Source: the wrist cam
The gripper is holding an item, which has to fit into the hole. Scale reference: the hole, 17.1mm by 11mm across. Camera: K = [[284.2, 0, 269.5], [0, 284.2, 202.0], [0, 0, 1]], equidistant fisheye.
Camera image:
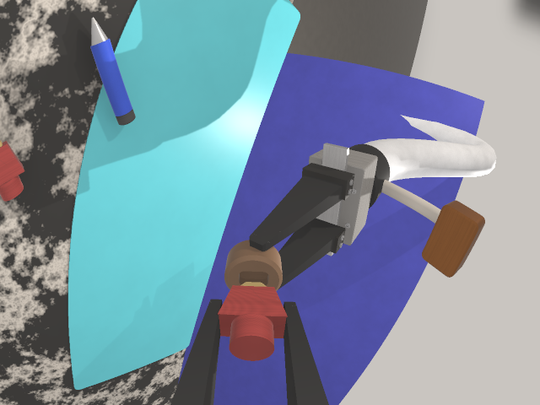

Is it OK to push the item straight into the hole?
Yes. It's lined up and straight, so guide it straight in.
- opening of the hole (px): [253, 278]
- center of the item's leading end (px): [253, 286]
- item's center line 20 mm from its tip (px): [252, 312]
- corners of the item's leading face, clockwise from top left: [244, 281], [263, 282], [262, 290], [244, 289]
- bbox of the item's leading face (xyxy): [244, 281, 263, 290]
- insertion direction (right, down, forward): [-0.03, -0.42, 0.91]
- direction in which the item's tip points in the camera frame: [-0.03, -0.42, 0.91]

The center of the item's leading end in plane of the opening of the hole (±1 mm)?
no
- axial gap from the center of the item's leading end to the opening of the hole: 0.64 cm
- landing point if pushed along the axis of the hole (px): [253, 278]
